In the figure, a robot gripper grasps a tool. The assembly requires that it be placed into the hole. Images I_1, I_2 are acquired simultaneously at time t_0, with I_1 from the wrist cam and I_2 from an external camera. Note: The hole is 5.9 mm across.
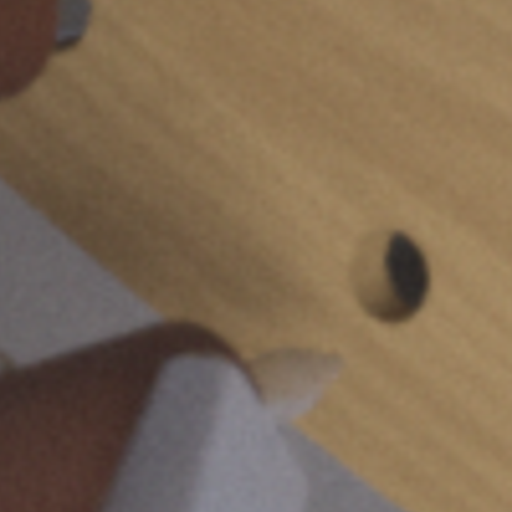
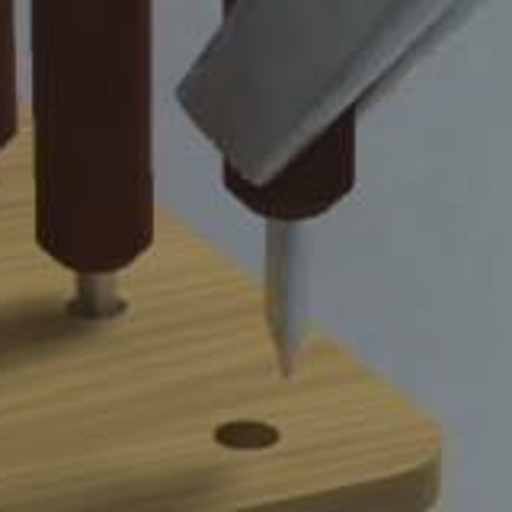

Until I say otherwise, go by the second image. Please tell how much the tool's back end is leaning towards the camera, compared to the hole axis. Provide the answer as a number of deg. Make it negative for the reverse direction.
-0.6
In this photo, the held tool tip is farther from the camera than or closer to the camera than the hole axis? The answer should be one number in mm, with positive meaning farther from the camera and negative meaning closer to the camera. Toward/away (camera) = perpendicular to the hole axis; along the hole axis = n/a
-2.0
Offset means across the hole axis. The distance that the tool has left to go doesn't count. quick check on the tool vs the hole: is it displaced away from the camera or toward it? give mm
toward the camera, 2.0 mm
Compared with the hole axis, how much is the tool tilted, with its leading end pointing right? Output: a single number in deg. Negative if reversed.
+0.5
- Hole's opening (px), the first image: (389, 276)
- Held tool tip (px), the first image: (341, 360)
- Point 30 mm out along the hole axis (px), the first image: (106, 378)
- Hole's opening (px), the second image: (246, 435)
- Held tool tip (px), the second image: (287, 378)
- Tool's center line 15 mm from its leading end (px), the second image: (288, 207)
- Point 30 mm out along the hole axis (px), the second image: (249, 93)
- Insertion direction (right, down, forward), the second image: [-0.02, 0.84, 0.54]
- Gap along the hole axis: 6.2 mm
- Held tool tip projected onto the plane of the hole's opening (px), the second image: (286, 446)
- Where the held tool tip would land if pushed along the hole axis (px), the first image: (390, 340)
